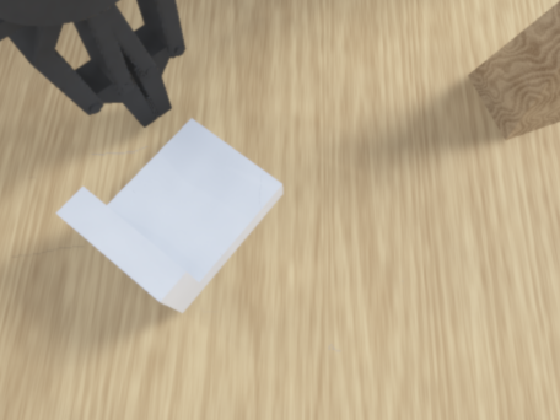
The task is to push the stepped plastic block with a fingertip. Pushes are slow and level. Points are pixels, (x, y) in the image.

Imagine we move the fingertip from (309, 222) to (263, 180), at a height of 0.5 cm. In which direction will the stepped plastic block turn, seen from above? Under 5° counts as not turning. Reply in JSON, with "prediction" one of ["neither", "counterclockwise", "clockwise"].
{"prediction": "counterclockwise"}
